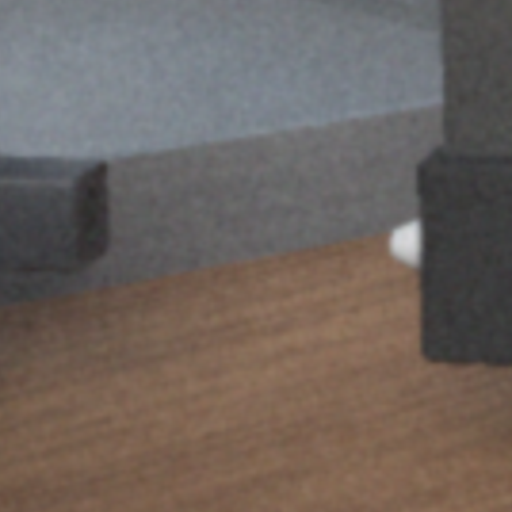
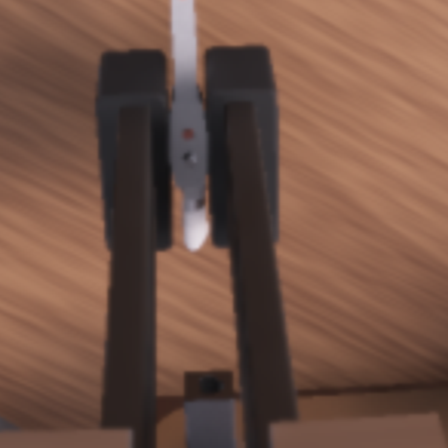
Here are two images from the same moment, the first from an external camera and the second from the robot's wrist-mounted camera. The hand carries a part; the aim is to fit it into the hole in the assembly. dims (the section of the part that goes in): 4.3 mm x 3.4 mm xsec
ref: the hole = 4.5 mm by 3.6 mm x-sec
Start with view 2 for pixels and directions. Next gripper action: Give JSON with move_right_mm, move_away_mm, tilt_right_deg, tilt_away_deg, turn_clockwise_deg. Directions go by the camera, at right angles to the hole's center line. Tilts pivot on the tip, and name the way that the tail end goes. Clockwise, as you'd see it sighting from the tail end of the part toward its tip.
{"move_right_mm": 1.6, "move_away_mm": -1.7, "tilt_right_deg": 0, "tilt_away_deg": 0, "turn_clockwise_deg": 0}
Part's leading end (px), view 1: (395, 244)
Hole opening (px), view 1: (92, 215)
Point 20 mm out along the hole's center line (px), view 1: (333, 225)
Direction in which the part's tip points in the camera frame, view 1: [-0.98, -0.02, 0.21]
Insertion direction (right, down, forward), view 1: [-0.98, -0.02, 0.21]
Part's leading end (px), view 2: (192, 245)
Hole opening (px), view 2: (208, 385)
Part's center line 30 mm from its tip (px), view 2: (184, 57)
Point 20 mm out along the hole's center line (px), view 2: (204, 277)
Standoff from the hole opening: 25 mm
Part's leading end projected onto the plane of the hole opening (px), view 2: (198, 379)
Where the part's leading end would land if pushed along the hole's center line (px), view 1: (99, 231)
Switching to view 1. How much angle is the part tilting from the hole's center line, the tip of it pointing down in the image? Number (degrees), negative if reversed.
0
